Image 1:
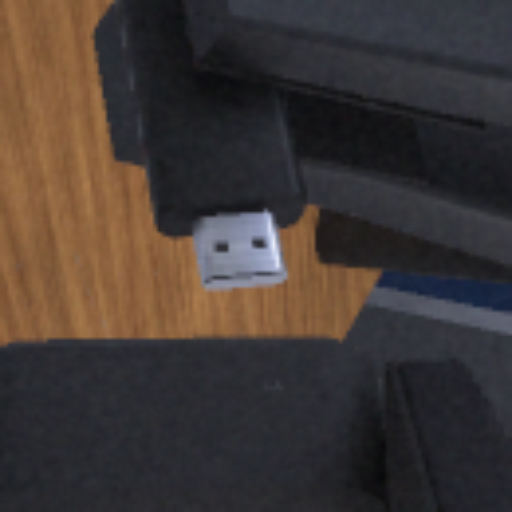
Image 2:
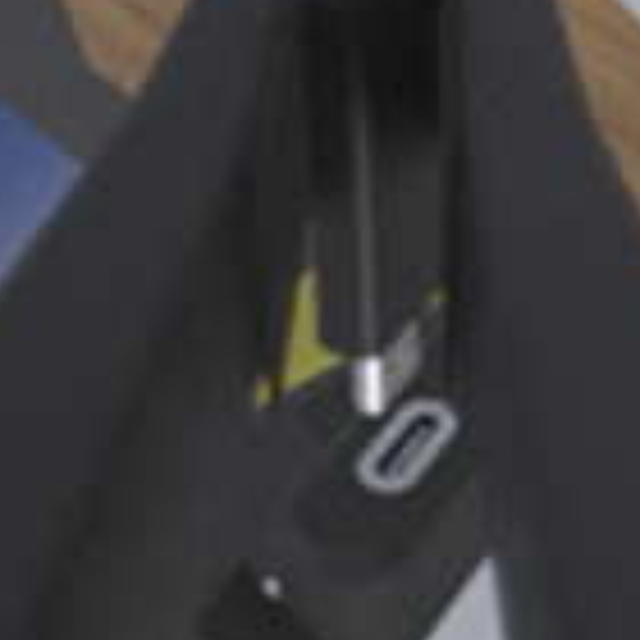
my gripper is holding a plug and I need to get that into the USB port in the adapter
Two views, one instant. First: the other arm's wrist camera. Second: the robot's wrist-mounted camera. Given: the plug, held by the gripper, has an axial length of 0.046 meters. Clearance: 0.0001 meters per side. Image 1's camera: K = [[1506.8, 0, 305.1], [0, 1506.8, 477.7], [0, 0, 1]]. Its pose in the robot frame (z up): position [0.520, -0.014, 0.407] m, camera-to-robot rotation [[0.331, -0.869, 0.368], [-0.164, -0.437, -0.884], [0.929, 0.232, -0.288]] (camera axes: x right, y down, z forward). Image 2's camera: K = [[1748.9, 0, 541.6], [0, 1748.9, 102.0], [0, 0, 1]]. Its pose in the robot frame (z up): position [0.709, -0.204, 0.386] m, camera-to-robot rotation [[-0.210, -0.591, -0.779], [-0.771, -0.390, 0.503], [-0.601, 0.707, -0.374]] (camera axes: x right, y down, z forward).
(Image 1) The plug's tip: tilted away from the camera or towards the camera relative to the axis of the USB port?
away
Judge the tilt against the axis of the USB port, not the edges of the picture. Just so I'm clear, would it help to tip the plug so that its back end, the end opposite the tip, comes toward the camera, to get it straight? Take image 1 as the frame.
No
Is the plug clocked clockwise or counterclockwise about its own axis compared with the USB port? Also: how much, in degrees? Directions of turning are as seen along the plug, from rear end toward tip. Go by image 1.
counterclockwise, 7°
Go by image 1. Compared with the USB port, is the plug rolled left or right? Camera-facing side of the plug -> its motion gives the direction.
right
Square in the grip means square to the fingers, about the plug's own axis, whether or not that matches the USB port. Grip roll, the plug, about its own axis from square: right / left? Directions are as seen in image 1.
left
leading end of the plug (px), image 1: x=245, y=282
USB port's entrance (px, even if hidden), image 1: x=220, y=366
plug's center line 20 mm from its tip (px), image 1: x=210, y=106
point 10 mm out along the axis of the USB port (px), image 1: x=219, y=276
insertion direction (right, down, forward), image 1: [0.03, 0.89, -0.45]
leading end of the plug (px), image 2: x=387, y=386
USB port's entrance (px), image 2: x=407, y=445
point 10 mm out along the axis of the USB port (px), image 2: x=405, y=360
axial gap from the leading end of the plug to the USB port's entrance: 0.0091 m
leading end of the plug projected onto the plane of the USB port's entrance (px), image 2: x=390, y=463
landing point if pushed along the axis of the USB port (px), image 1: x=246, y=364
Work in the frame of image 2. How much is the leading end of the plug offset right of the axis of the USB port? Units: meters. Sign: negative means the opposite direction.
-0.0015
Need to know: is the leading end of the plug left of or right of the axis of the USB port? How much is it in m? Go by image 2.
left, 0.0015 m
